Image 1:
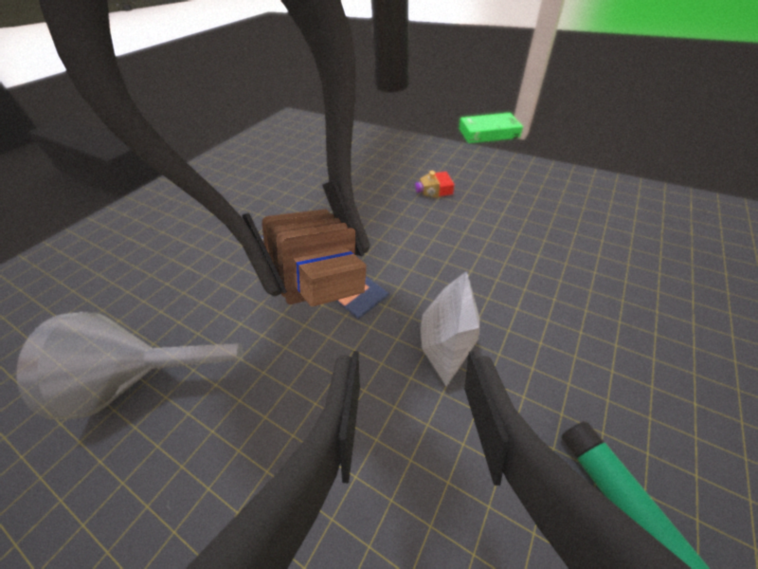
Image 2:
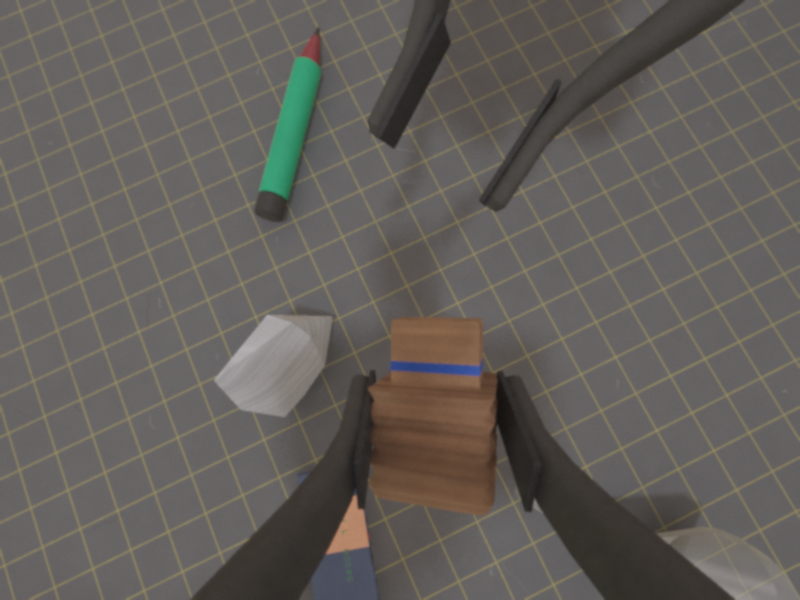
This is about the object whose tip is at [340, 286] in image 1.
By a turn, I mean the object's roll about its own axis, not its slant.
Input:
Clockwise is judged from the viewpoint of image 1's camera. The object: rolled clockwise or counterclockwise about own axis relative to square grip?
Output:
Clockwise

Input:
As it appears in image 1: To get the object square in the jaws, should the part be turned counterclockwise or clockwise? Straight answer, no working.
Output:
Counterclockwise

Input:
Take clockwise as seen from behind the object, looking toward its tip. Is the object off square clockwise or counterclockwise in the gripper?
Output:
Counterclockwise

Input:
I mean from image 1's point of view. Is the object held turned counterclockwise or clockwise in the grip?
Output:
Clockwise
